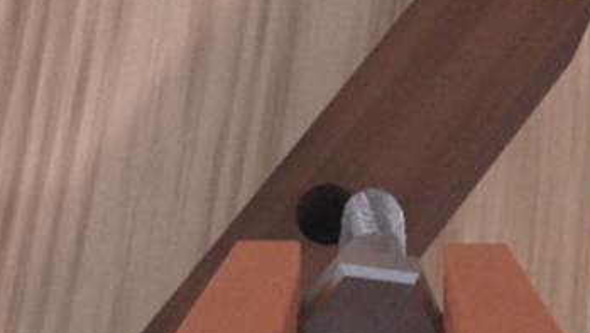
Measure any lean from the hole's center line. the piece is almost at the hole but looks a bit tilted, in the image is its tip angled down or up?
its tip is angled up.
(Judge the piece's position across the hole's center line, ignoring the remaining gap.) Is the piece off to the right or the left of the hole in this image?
The right
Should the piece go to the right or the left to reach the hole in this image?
The left
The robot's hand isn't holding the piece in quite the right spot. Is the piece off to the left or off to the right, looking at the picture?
It's off to the right.
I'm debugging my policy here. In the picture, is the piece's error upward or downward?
Downward
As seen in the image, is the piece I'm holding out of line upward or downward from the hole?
downward
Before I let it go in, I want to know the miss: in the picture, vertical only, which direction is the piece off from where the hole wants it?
Down
